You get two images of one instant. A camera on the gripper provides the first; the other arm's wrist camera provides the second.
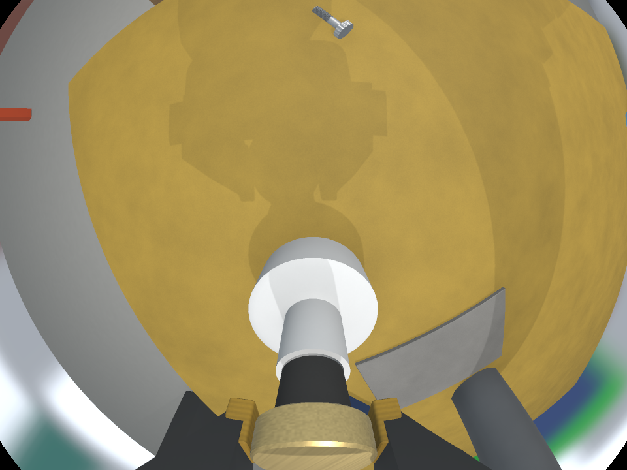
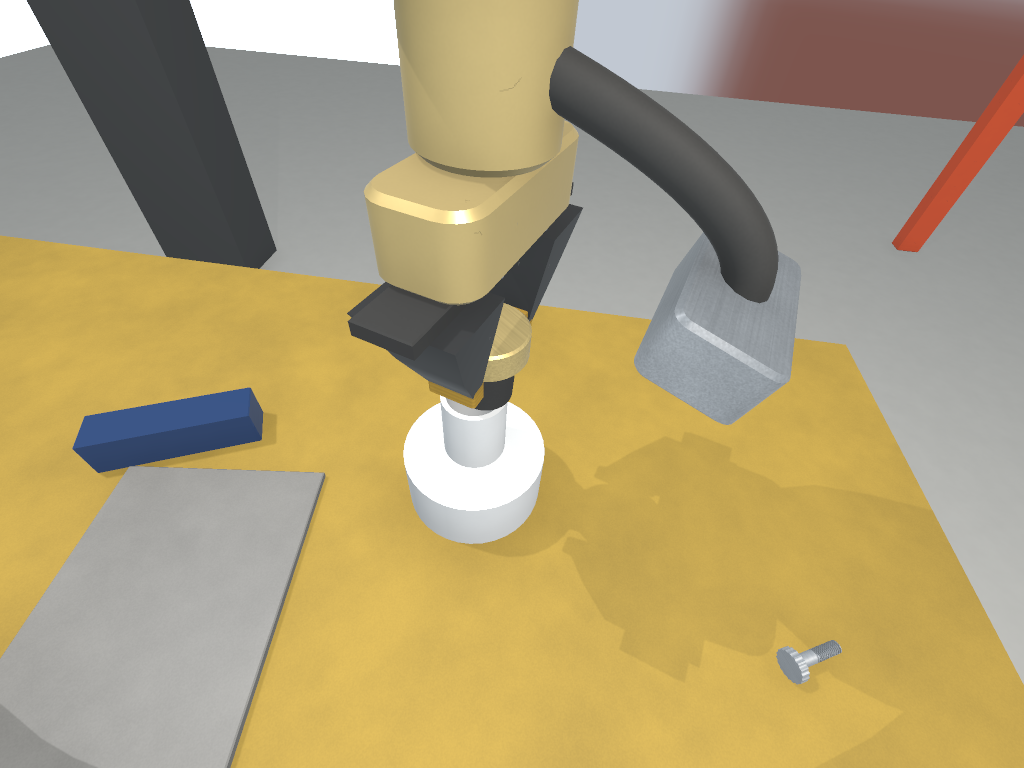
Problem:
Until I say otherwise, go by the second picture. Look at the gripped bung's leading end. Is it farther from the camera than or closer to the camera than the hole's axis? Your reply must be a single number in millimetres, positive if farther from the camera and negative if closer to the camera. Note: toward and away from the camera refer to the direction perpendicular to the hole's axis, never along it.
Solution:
-3

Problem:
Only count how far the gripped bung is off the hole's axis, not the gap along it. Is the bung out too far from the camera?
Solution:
No

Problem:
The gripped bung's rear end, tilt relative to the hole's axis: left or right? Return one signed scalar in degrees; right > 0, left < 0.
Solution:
0

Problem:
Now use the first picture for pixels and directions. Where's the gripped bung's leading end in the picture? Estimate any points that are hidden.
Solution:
(312, 375)

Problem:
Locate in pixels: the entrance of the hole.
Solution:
(312, 374)

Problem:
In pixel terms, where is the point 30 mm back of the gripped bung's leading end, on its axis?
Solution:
(313, 444)

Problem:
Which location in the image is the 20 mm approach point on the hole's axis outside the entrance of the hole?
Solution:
(312, 412)

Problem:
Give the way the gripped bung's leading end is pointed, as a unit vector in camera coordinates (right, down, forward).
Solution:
[-0.01, -0.28, 0.96]

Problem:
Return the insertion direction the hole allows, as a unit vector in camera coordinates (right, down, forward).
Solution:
[0.00, -0.28, 0.96]

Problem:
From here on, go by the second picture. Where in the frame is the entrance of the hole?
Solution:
(474, 394)

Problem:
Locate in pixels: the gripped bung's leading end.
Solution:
(485, 390)

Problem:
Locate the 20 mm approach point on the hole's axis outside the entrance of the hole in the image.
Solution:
(473, 363)

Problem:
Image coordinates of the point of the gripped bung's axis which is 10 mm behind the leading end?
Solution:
(486, 375)

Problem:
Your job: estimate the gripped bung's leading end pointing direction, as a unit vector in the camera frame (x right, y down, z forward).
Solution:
[-0.05, 0.68, 0.73]

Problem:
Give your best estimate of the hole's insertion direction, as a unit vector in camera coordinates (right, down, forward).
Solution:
[-0.05, 0.69, 0.72]

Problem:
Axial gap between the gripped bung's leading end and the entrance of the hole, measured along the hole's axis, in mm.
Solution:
6 mm

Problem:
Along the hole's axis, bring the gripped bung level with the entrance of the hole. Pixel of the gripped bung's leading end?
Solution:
(485, 399)

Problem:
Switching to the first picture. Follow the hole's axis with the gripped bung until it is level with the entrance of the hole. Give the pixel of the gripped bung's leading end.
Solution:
(312, 365)
